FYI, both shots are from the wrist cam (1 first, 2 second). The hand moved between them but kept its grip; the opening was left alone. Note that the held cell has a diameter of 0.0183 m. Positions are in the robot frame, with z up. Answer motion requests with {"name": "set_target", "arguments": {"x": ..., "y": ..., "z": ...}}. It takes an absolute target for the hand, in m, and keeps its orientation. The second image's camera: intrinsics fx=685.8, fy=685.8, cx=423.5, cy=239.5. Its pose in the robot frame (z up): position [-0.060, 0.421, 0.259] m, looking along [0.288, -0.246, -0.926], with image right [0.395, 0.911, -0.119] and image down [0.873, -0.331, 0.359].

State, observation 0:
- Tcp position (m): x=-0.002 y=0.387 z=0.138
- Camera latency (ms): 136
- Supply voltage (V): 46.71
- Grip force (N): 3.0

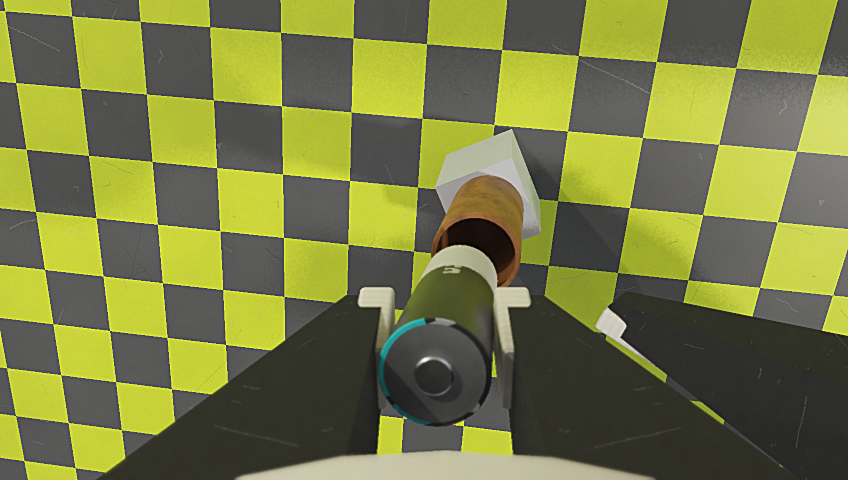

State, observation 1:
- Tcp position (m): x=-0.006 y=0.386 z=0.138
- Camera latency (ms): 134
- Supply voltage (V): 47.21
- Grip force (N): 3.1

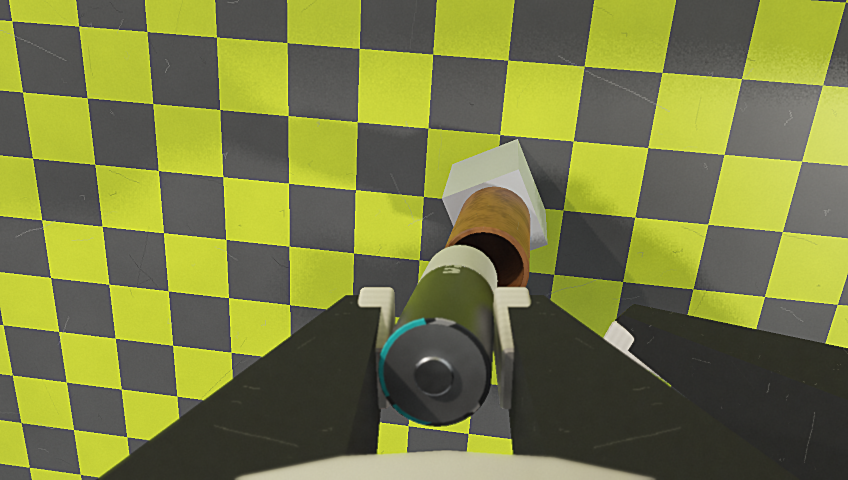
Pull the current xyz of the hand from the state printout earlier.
x=-0.006 y=0.386 z=0.138
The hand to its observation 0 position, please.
{"name": "set_target", "arguments": {"x": -0.002, "y": 0.387, "z": 0.138}}
